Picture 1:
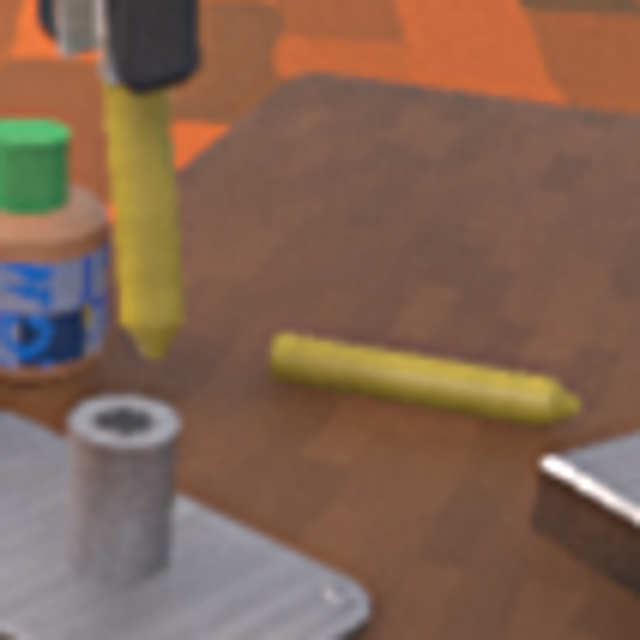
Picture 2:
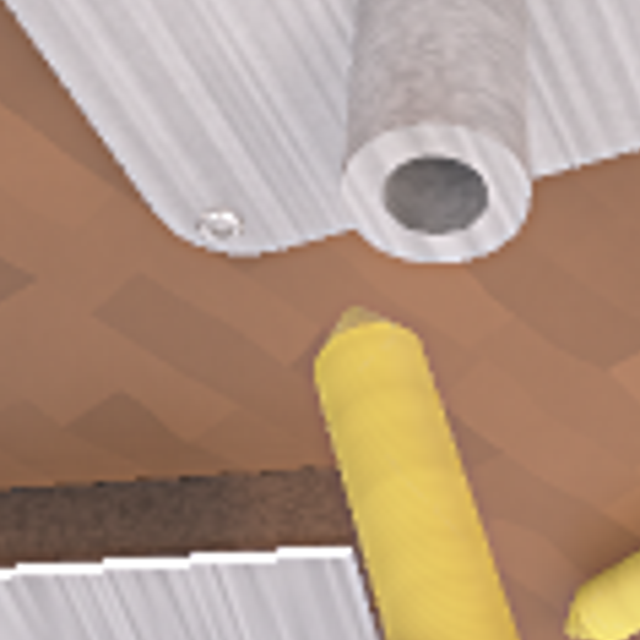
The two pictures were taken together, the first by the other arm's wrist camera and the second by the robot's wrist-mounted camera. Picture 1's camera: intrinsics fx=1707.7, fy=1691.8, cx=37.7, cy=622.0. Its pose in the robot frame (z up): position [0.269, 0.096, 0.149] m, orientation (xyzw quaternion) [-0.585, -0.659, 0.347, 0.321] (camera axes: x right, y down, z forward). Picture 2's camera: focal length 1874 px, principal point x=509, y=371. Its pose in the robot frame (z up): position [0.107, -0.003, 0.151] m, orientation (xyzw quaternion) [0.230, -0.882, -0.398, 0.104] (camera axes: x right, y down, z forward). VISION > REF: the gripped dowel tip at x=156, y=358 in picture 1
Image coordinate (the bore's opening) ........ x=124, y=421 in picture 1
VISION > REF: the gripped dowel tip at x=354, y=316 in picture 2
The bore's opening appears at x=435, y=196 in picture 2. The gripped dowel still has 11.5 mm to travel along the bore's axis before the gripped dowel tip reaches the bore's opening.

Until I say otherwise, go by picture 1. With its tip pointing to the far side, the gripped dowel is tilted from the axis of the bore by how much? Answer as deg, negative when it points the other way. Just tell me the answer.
-14
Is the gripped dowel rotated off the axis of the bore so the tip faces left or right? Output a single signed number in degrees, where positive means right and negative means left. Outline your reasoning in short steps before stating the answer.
Tip at x=156, y=358
30 mm back along its center line: x=139, y=117
If it were straight, that would be at x=171, y=127
The difference has a component of 32.5 px left
At about 8.34 px/mm, that's 32.5 / 8.34 = 3.9 mm
Its rear end leans asin(3.9 / 30) = 7° that way, so its tip points right
Answer: 7
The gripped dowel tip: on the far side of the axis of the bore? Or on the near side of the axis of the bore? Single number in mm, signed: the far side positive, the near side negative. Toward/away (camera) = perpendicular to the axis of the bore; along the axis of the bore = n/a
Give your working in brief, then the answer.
Picture 1: tip at x=156, y=358, bore at x=124, y=421
Picture 2: tip at x=354, y=316, bore at x=435, y=196
Let g be the gap along the axis, d the offset away from picture 1's camera, and s the offset to the right in picture 1
s ≈ 3.7 mm
In picture 1 it looks 8.2 mm out along the axis: 0.89 g + 0.45 d = 8.2
In picture 2 it looks -5.6 mm across the axis (right is positive): 0.91 d - 0.41 s = -5.6
Solving: g = 11.5 mm, d = -4.5 mm
Answer: -4.5
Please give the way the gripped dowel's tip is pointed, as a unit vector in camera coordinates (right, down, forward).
[0.09, 0.94, 0.33]
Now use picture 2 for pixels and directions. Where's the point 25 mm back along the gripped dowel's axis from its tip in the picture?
x=436, y=586
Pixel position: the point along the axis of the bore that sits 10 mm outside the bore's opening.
x=431, y=290
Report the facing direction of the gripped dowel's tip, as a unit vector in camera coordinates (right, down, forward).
[-0.27, -0.72, 0.64]
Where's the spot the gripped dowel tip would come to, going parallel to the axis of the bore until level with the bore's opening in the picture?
x=362, y=207
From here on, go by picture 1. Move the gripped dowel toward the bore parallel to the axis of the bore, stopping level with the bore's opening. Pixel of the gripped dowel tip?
x=151, y=438
